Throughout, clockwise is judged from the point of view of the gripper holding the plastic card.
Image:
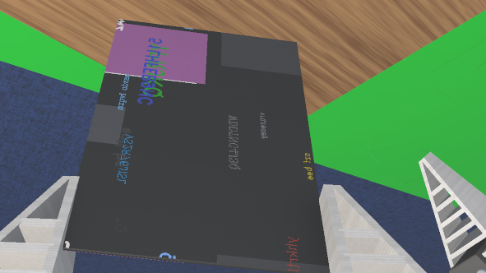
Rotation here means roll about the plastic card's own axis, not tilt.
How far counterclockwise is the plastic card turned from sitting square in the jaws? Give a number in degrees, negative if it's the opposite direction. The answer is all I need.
-6
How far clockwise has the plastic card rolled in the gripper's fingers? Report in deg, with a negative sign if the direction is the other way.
6
